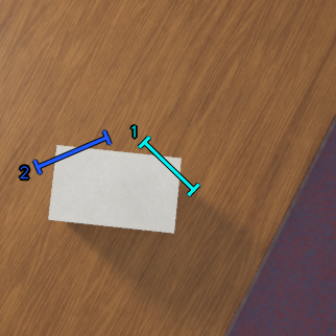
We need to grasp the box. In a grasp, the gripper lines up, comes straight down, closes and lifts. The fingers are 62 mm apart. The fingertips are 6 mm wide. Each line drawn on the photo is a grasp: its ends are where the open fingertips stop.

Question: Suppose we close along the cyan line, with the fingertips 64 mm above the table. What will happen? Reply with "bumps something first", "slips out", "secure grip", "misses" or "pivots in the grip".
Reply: slips out
